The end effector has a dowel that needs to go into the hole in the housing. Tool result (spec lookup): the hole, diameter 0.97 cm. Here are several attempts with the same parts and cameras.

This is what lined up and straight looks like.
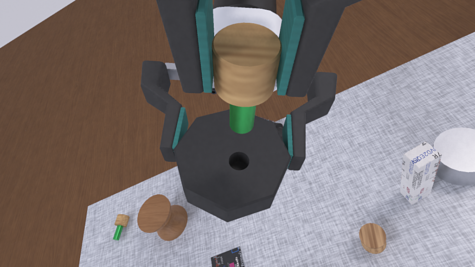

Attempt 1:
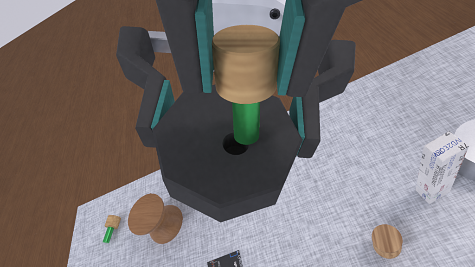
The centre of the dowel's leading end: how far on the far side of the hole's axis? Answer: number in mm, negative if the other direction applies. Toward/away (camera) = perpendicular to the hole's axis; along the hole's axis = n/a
2.7
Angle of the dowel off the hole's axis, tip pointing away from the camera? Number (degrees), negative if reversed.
-13
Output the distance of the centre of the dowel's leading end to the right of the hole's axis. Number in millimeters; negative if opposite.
3.7
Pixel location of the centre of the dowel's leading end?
x=246, y=135

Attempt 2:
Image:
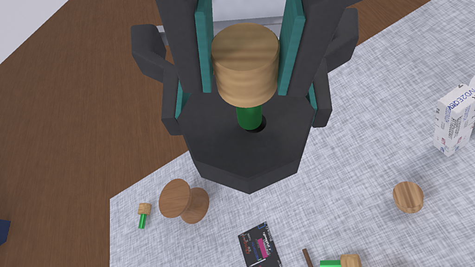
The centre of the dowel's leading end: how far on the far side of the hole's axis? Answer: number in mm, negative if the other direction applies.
-1.1
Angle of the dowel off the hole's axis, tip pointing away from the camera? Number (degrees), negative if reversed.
0
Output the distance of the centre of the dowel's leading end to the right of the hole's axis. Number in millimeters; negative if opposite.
-1.6
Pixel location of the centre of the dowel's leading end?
x=249, y=119

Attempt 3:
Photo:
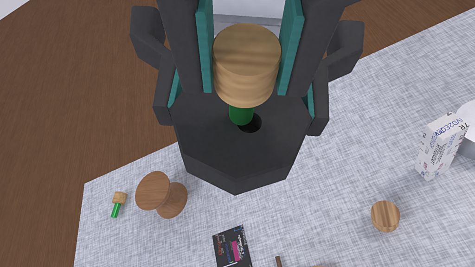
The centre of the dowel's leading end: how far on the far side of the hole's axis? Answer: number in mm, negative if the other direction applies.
2.5
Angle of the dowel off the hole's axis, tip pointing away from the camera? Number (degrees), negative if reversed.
5
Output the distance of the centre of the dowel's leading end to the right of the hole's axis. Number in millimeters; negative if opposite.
-3.4
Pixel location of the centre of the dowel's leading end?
x=240, y=114
